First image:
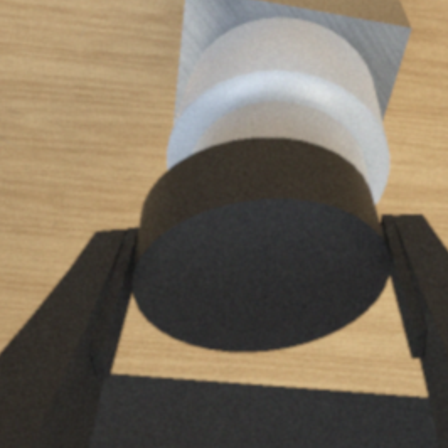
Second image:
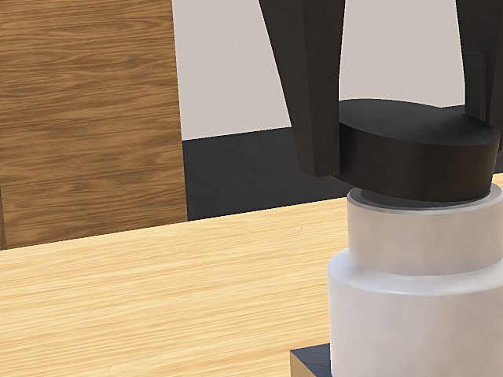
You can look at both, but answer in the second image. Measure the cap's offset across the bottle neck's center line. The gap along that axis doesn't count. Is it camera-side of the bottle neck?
No.
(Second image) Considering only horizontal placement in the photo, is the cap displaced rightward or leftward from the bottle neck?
It's displaced leftward.
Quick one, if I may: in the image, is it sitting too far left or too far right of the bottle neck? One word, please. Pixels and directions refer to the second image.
left
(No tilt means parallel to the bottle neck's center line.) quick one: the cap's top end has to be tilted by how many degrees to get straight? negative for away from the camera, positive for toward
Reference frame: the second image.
-3°
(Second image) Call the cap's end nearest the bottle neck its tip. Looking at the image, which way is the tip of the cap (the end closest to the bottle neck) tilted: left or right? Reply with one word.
left
